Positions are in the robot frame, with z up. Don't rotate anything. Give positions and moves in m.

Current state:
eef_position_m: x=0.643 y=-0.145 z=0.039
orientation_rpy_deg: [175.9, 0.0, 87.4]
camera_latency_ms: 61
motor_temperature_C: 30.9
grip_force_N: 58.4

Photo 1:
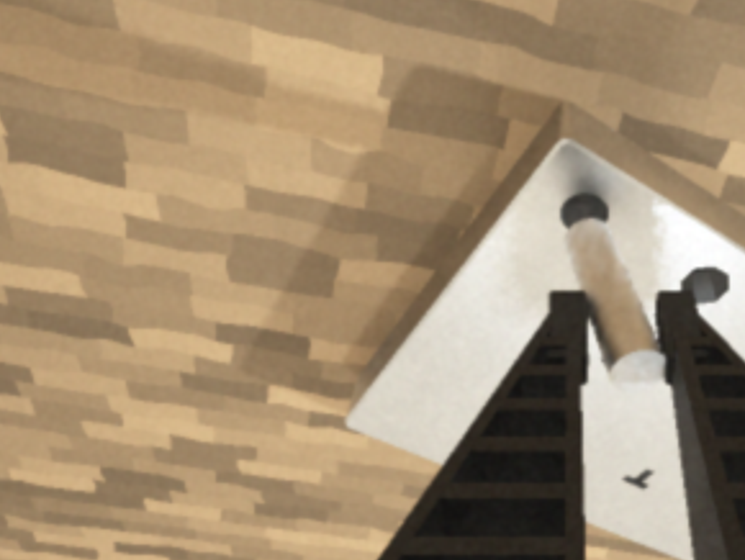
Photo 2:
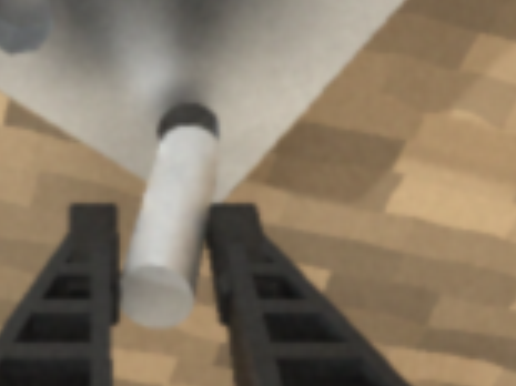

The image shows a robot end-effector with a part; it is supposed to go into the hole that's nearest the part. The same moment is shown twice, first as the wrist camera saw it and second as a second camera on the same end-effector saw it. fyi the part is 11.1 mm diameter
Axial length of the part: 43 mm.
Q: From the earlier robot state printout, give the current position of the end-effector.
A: x=0.643 y=-0.145 z=0.039
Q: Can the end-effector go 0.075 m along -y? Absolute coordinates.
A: x=0.643 y=-0.220 z=0.039
